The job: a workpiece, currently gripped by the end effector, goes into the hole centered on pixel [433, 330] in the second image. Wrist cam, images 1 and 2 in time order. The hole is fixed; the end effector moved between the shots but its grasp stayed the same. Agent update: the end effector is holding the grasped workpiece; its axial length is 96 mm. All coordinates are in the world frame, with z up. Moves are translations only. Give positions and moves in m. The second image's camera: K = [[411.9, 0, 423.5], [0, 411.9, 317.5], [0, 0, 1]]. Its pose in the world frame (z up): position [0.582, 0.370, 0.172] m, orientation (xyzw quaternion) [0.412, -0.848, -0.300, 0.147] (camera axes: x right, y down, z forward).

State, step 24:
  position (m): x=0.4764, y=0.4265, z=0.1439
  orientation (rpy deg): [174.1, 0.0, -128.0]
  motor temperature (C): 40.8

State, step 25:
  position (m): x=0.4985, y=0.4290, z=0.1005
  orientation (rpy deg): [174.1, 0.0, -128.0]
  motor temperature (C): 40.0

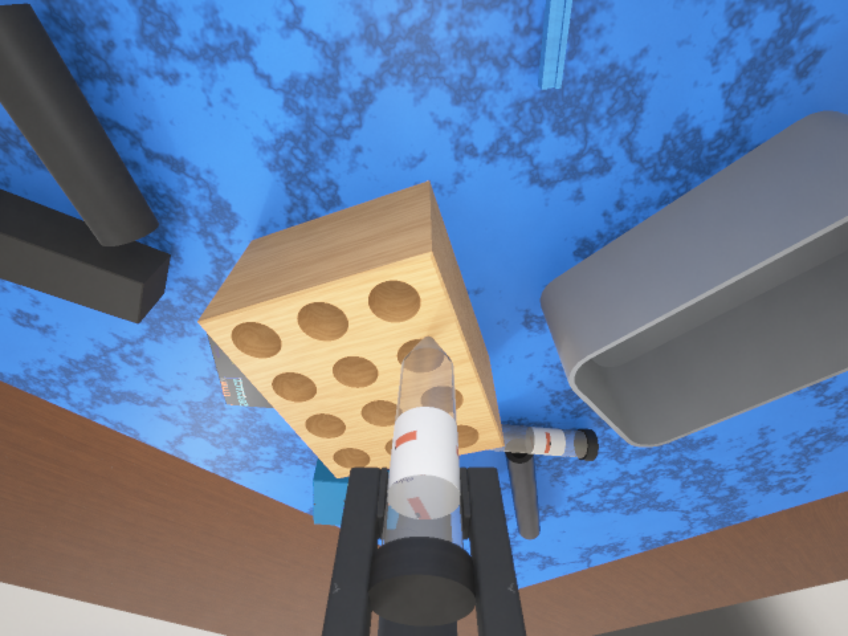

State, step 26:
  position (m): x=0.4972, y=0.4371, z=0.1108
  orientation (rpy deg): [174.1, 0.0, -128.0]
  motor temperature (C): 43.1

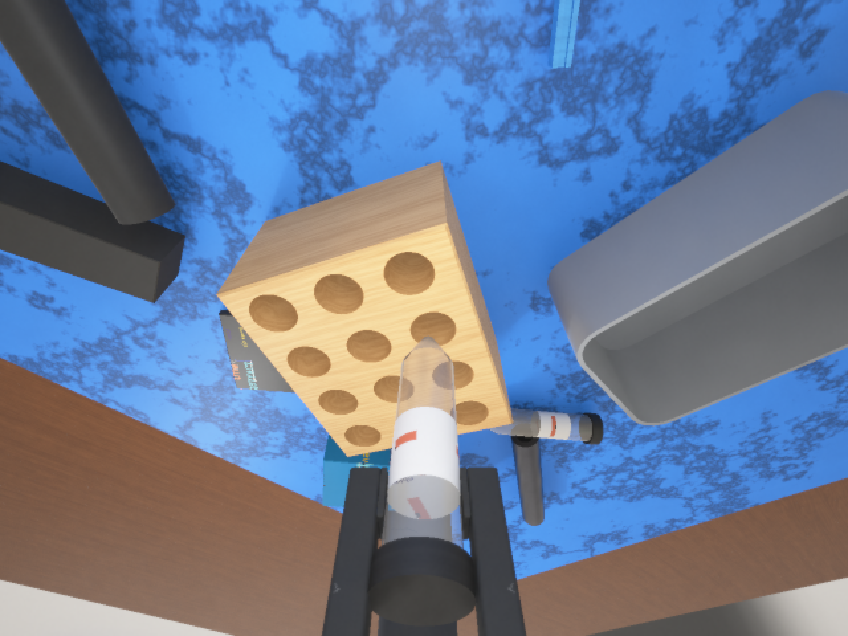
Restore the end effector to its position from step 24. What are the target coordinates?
x=0.4764, y=0.4265, z=0.1439
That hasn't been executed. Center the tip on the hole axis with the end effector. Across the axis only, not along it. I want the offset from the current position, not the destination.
x=-0.0048, y=0.0007, z=0.0000
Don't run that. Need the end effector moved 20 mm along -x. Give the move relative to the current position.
x=-0.0200, y=0.0000, z=0.0000
